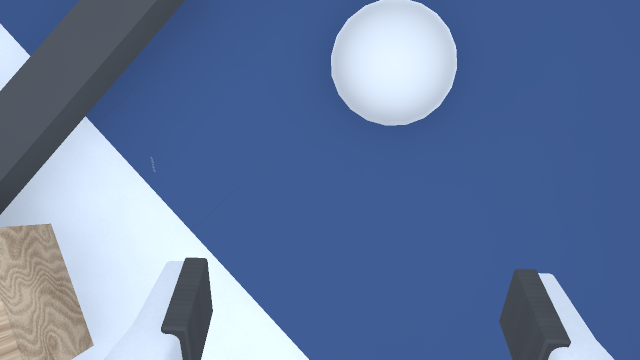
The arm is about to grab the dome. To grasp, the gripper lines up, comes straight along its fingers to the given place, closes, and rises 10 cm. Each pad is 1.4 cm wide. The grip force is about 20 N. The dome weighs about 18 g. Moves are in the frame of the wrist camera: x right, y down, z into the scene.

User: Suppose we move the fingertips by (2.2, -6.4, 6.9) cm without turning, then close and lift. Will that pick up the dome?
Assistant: No.

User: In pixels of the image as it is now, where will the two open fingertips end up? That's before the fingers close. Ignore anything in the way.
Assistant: (313, 68) and (500, 75)

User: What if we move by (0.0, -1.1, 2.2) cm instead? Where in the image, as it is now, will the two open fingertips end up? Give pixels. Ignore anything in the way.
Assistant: (227, 227) and (477, 236)
